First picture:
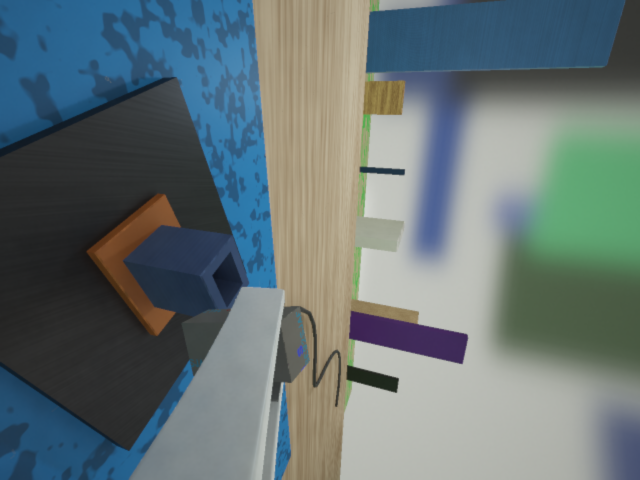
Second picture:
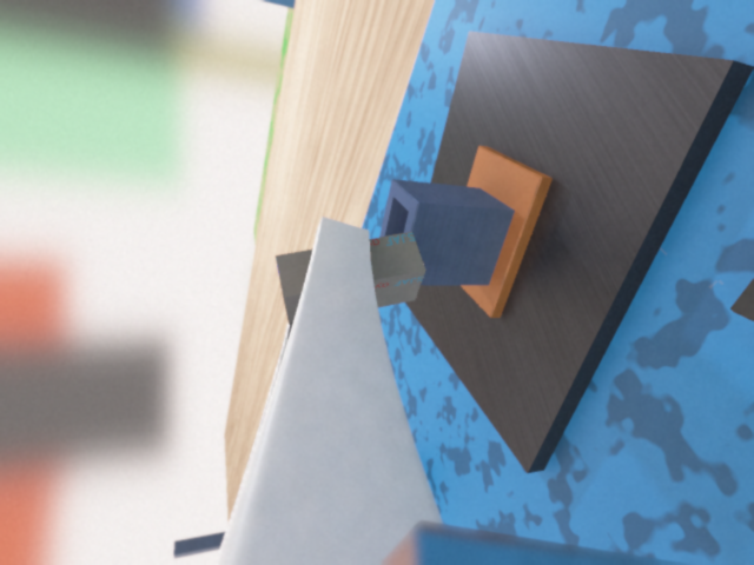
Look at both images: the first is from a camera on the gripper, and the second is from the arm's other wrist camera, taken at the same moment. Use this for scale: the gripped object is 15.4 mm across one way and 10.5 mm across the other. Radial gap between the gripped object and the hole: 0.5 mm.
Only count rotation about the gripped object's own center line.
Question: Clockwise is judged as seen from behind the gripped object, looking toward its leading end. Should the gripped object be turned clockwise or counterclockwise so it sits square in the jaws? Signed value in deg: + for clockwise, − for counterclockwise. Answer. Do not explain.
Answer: -18
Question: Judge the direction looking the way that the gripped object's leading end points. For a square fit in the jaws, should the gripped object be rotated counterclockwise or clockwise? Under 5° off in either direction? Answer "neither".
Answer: Counterclockwise
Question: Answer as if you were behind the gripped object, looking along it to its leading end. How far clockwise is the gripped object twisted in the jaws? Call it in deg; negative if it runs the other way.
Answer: 18
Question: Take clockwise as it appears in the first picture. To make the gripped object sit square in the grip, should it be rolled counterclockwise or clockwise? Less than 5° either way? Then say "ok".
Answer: Counterclockwise
